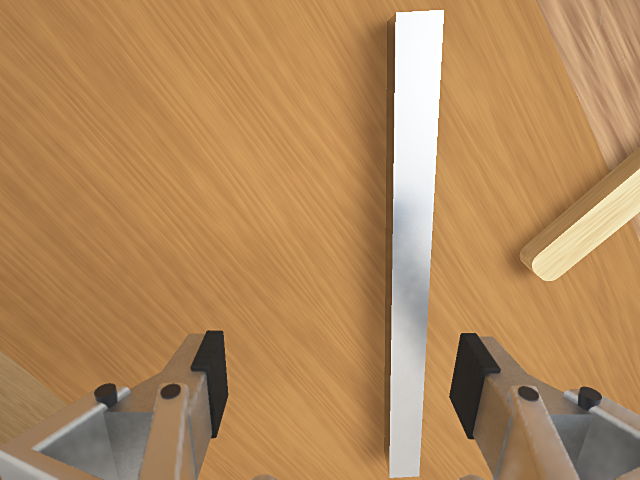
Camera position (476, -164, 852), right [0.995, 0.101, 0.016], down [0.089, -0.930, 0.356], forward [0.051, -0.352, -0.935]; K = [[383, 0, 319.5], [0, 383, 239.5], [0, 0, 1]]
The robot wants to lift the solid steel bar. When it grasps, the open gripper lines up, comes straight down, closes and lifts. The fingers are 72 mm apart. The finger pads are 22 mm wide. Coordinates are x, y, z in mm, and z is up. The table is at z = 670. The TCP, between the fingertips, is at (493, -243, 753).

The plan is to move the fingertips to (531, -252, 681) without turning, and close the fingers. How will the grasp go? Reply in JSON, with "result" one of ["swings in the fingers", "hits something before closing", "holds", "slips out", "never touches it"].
{"result": "holds"}

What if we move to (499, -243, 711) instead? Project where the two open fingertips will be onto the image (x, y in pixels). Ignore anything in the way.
(262, 298) and (434, 300)

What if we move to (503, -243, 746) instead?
(262, 352) and (477, 354)

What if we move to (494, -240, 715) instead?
(251, 296) and (428, 299)

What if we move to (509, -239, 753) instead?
(281, 357) and (508, 359)

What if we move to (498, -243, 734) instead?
(253, 331) and (451, 333)

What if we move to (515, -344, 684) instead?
(288, 430) and (412, 430)

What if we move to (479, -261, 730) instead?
(202, 361) and (389, 362)

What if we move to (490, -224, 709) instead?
(244, 254) and (422, 256)
